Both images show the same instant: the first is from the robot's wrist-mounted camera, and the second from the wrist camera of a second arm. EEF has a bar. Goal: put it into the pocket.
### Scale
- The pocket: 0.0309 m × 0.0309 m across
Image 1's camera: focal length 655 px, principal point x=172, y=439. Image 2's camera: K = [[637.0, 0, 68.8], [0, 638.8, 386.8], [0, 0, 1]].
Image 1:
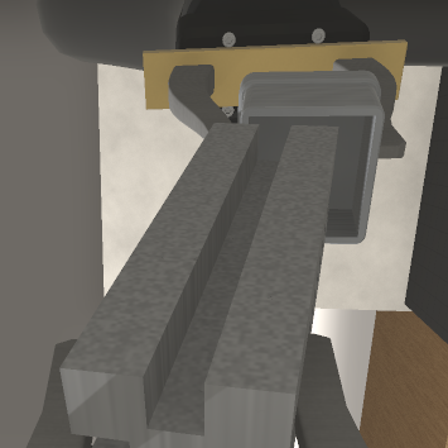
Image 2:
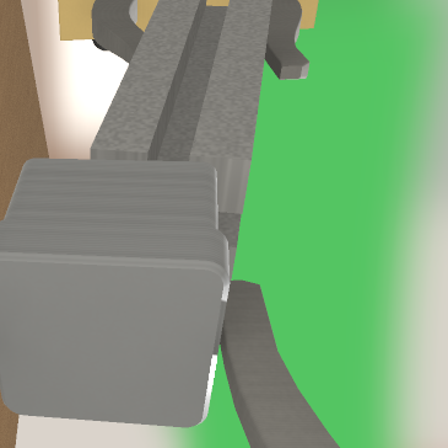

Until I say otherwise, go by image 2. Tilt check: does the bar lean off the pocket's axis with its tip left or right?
left

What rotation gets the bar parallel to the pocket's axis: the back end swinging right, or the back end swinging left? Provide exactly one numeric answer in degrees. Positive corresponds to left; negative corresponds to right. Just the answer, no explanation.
6

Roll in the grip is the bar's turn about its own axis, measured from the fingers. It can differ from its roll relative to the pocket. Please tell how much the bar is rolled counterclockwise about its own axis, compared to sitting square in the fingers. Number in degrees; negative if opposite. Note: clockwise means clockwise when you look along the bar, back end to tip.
0

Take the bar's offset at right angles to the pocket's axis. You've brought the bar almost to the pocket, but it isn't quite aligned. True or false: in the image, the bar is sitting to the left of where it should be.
False

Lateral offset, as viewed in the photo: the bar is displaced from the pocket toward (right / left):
Right

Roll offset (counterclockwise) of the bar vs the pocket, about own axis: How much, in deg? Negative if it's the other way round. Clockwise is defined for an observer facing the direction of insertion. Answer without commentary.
0

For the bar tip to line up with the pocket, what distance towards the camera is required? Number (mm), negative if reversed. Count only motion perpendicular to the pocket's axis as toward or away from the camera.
-1

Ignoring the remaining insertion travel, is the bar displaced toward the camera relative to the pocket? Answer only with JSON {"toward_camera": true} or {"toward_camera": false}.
{"toward_camera": true}

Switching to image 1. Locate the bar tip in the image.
x=271, y=187

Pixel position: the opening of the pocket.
x=305, y=179

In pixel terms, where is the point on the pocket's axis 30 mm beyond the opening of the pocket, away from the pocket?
x=309, y=226

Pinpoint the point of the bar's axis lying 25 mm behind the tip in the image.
x=258, y=227

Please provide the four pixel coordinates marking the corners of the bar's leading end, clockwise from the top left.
x=214, y=122, x=338, y=126, x=324, y=246, x=213, y=239

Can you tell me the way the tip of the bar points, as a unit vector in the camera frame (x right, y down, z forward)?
[0.23, -0.65, 0.73]

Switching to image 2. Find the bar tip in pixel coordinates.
x=164, y=223

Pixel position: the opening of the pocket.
x=117, y=241

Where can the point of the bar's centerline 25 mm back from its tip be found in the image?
x=180, y=161

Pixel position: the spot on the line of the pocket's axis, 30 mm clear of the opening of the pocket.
x=129, y=163

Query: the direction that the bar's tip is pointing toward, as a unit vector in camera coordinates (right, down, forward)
[-0.25, 0.73, -0.64]

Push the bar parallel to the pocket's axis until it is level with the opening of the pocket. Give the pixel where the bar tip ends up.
x=162, y=242

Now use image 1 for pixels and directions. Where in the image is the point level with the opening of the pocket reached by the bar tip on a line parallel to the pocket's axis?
x=271, y=178

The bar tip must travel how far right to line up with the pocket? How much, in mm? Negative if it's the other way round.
9

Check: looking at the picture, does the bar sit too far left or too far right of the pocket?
Too far left
